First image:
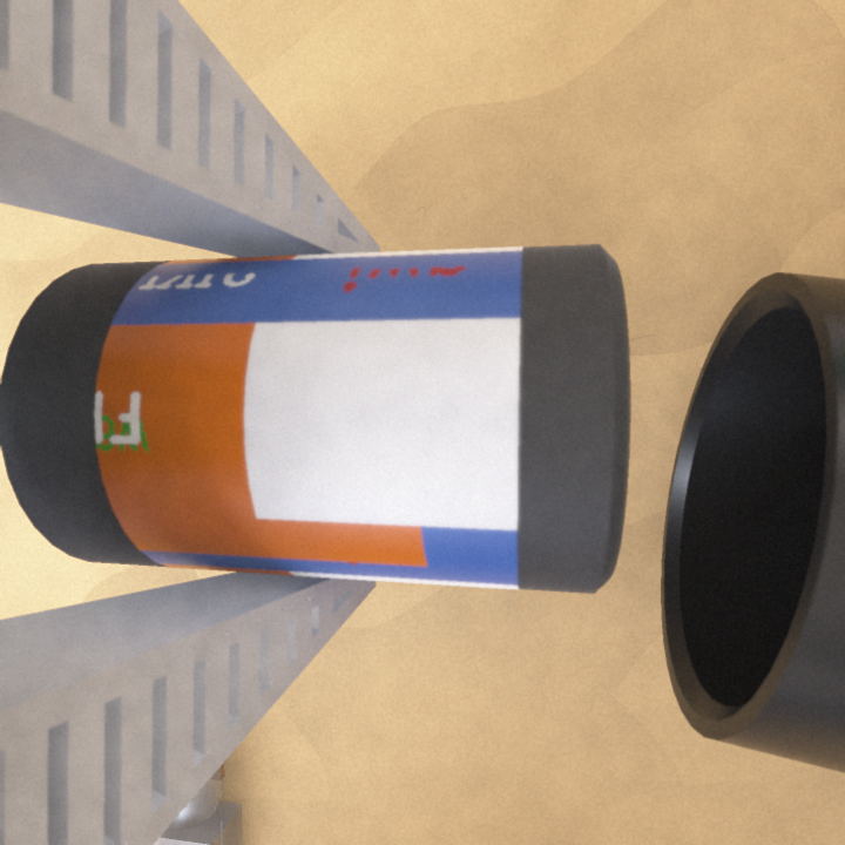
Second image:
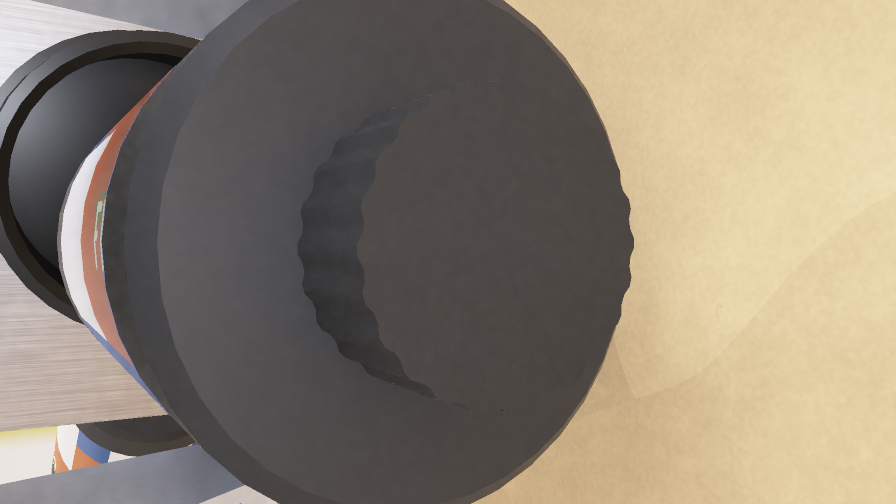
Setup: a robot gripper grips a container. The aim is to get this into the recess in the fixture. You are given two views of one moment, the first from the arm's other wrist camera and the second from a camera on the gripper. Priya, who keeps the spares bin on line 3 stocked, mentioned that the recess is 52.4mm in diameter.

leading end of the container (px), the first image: (604, 419)
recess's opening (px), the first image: (720, 497)
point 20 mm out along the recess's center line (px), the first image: (572, 470)
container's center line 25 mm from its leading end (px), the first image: (441, 417)
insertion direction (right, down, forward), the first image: [0.97, 0.17, -0.19]
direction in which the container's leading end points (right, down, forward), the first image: [0.98, 0.01, -0.18]
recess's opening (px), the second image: (161, 188)
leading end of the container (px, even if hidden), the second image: (212, 242)
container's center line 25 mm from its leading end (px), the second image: (250, 243)
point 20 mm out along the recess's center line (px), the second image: (184, 200)
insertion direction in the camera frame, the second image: [-0.51, -0.17, 0.84]
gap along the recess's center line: 16 mm
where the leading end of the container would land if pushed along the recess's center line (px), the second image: (192, 229)
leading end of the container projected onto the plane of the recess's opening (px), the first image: (718, 438)

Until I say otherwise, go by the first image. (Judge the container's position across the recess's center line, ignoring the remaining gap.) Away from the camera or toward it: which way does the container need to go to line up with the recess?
toward

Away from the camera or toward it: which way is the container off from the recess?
away

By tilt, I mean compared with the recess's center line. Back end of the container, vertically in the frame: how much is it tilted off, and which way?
9°, down

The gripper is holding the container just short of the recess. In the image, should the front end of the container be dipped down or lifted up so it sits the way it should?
down

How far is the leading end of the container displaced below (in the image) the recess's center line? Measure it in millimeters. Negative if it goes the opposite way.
-8

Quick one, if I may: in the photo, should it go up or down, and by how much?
Down, 8 mm

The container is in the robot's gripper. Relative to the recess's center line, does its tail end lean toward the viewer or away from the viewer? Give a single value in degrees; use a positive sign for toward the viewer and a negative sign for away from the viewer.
1

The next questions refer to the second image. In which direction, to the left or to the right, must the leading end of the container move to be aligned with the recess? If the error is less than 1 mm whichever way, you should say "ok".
left

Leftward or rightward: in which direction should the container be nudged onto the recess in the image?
Leftward
